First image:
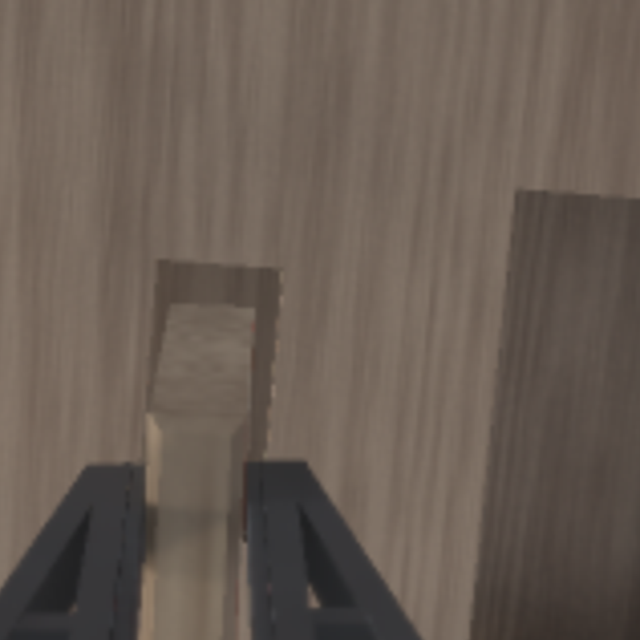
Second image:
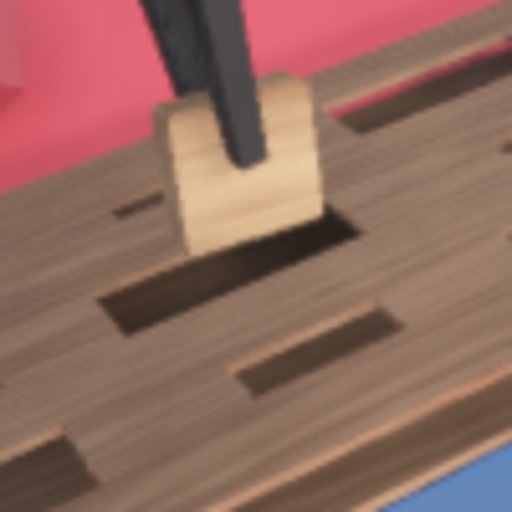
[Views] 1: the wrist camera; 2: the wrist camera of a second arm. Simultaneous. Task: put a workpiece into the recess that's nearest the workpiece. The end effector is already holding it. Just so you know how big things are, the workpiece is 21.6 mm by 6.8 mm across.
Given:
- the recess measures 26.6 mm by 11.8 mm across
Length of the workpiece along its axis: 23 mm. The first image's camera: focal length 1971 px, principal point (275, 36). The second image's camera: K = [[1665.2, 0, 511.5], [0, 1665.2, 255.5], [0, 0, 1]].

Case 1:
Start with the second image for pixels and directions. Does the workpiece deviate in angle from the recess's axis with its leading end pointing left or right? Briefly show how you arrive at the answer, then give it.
Leading end at (248, 231)
10 mm back along its center line: (240, 171)
If it were straight, that would be at (231, 172)
The difference has a component of 8.7 px right
At about 6.97 px/mm, that's 8.7 / 6.97 = 1.2 mm
Its back end leans asin(1.2 / 10) = 7° that way, so its leading end points left
So: left
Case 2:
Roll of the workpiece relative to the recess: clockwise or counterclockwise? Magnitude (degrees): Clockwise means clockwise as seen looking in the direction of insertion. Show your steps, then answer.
Across its leading end, its midline runs from (186, 251) to (308, 212)
Matched to the recess, that would run from (186, 250) to (309, 213)
So it's rolled about 2° counterclockwise
So: 2° counterclockwise
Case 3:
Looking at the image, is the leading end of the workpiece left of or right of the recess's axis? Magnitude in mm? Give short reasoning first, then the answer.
Leading end at (248, 231), recess at (316, 347)
Gap along the axis ≈ 23.6 mm
Pushed straight in, it lands at (286, 362)
Its miss has a component of 33.8 px left
Scale that way ≈ 6.48 px/mm
Offset = 33.8 / 6.48 = 5.2 mm
So: 5.2 mm left
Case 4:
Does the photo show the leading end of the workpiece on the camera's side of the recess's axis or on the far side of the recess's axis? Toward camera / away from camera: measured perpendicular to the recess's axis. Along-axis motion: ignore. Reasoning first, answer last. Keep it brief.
The second image: leading end at (248, 231), recess at (316, 347)
The first image: leading end at (207, 425), recess at (208, 402)
Let g be the gap along the axis, d the offset away from the second image's camera, and s the offset to the right in the second image
s ≈ -5.2 mm
In the second image it looks 19.1 mm out along the axis: 0.86 g + 0.52 d + 0.01 s = 19.1
In the first image it looks 0.0 mm across the axis (right is positive): 0.93 d - 0.36 s = 0.0
Solving: g = 23.5 mm, d = -2.0 mm
So: camera's side
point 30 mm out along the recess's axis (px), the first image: (208, 520)
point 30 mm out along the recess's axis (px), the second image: (270, 179)
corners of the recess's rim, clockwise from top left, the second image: (225, 366), (374, 299), (408, 327), (254, 398)
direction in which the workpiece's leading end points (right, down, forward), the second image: [0.05, 0.88, 0.48]
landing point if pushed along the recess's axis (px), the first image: (208, 344)
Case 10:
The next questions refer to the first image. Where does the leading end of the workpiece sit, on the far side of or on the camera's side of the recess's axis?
camera's side
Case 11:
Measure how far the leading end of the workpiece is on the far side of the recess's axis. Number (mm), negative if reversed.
-5.6
